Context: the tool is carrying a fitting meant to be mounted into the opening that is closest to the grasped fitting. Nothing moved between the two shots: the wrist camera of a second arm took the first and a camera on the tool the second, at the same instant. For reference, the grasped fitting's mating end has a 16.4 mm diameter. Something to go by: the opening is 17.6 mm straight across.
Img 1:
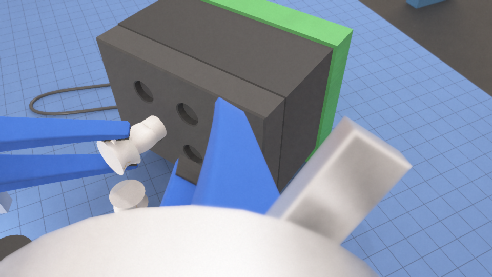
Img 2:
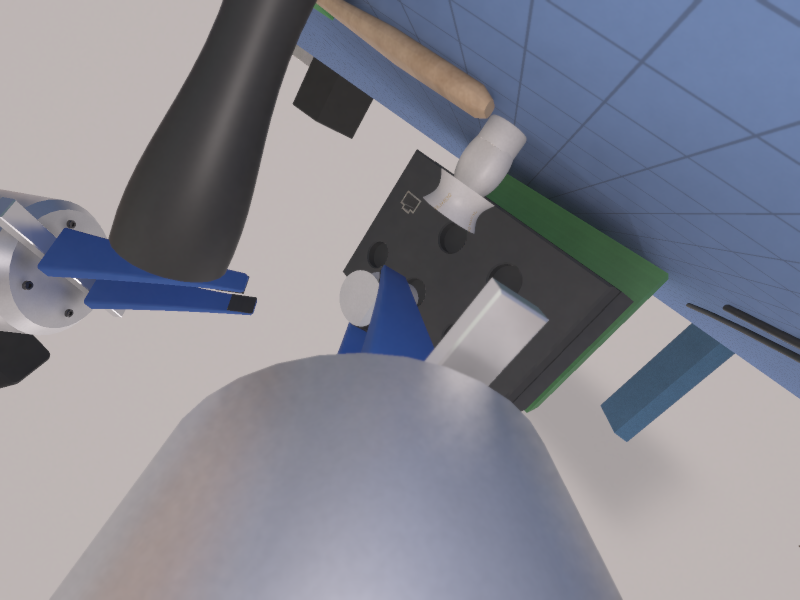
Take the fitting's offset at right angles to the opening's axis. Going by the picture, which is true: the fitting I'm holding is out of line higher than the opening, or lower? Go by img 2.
lower
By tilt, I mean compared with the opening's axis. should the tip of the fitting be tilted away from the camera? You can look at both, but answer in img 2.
no
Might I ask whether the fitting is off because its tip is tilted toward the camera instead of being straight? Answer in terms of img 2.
No
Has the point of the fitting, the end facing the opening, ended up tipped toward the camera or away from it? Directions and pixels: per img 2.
Away from it
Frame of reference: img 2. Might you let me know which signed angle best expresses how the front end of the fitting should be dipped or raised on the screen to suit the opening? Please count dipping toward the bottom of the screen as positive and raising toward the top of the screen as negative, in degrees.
+4.4°
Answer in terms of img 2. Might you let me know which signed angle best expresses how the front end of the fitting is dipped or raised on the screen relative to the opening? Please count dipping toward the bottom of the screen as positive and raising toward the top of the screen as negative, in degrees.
-4.4°
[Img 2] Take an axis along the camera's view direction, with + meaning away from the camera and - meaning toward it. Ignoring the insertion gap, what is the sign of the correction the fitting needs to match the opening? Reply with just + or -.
+
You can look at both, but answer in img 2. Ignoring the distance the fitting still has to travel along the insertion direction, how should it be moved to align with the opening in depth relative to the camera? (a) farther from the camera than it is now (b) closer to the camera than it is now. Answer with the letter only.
a
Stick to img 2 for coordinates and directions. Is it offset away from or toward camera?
Toward
